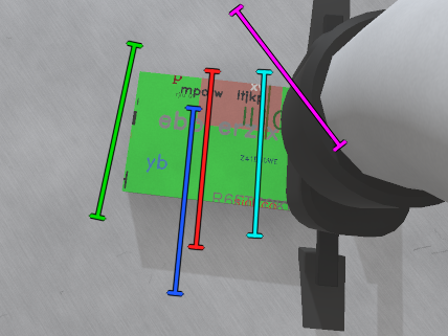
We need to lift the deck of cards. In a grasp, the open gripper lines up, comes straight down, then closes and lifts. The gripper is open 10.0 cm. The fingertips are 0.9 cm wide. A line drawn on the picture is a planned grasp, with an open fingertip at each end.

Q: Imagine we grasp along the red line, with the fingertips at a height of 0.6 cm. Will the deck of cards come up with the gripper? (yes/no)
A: yes
